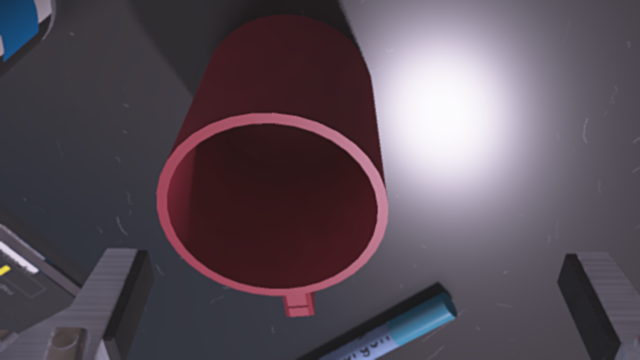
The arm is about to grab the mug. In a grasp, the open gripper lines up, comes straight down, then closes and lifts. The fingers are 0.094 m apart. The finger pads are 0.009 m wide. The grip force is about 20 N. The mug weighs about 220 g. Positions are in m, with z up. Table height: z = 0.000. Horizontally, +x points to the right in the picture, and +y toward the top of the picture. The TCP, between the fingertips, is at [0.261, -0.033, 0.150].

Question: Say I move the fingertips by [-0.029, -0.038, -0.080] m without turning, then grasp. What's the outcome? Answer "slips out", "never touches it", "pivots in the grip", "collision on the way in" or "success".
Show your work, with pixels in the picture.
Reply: Open fingertips: [148, 191] and [393, 193]
Their height above the table: 0.070 m
Way in: clear.
The fingers overlap it by 0.019 m from their tips.
Width at the pads: 0.079 m
Once gripped, the pads press on it head-on.
Weight: about 220 g
Center of mass: [285, 150], 0.003 m horizontally from the middle of where it's gripped
The pads can hold that.
Answer: success

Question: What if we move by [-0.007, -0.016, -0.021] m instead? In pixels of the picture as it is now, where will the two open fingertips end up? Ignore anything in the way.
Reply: [157, 254] and [497, 257]

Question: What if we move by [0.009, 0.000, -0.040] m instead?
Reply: [217, 167] and [545, 168]
